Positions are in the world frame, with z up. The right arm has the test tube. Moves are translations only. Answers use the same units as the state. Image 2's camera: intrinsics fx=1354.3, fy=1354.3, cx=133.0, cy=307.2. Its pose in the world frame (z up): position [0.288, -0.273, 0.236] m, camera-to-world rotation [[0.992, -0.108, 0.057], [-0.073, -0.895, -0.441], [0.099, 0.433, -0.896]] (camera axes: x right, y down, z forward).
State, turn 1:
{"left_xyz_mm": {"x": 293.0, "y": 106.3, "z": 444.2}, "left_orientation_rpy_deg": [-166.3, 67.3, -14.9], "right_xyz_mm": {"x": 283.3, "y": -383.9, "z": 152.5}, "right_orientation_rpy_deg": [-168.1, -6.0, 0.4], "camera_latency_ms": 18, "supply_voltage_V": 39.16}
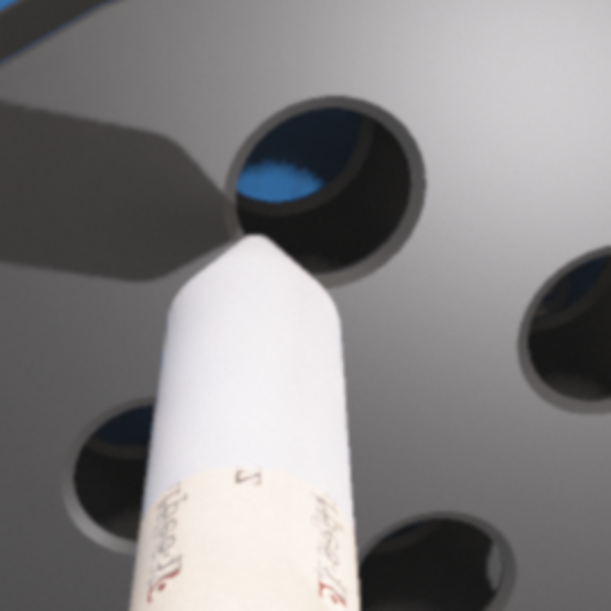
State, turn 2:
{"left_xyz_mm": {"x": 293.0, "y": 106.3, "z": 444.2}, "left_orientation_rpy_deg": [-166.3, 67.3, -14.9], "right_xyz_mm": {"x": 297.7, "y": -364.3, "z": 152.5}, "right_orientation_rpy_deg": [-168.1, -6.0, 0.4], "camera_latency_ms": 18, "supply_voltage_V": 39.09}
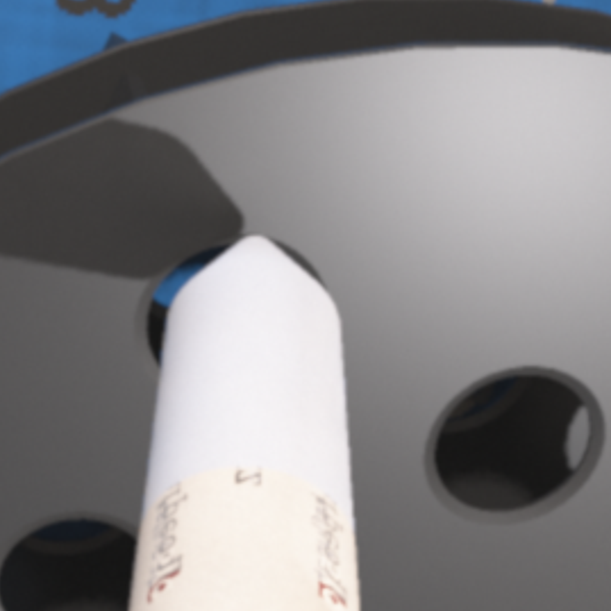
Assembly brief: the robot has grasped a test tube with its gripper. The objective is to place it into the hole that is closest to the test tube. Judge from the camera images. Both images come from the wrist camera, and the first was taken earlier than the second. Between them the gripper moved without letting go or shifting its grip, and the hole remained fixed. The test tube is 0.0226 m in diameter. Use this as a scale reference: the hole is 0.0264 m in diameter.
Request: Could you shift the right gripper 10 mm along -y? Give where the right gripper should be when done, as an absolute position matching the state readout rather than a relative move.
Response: {"x": 297.7, "y": -374.3, "z": 152.5}

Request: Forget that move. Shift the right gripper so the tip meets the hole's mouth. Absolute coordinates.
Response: {"x": 295.0, "y": -379.0, "z": 145.8}

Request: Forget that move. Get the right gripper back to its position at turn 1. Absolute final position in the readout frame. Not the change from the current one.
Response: {"x": 283.3, "y": -383.9, "z": 152.5}
